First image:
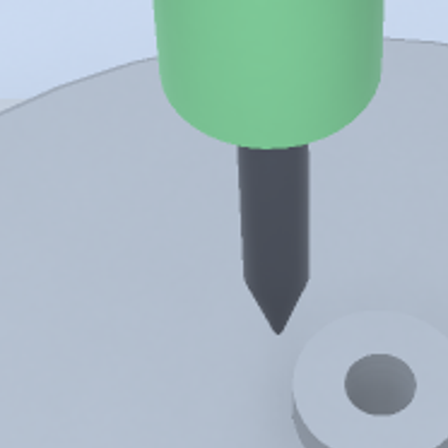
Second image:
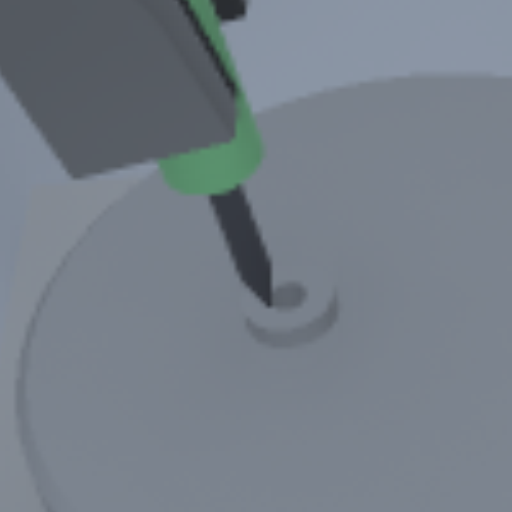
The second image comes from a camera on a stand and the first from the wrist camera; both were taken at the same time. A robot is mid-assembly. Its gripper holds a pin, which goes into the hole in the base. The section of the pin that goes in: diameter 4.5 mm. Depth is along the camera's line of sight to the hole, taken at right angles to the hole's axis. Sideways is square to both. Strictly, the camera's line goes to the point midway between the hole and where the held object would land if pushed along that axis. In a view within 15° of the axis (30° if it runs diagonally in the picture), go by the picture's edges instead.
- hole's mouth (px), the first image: [380, 384]
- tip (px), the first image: [278, 330]
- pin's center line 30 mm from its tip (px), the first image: [269, 39]
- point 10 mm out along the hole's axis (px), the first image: [384, 309]
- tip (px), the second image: [269, 306]
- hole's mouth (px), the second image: [287, 296]
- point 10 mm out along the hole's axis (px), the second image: [271, 245]
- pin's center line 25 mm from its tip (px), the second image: [218, 174]
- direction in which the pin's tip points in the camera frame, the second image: [0.11, 0.69, 0.72]
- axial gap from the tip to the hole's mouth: 5.8 mm
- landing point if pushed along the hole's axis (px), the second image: [278, 335]
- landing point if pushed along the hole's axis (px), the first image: [279, 373]

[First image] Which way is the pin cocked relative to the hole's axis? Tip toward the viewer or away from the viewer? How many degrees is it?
toward, 3 deg

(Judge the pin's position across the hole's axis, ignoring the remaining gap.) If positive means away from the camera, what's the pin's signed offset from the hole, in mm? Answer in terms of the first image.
+0.8 mm

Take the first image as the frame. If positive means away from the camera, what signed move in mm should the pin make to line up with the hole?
-0.8 mm

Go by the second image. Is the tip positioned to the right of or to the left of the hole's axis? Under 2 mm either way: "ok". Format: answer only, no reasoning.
left
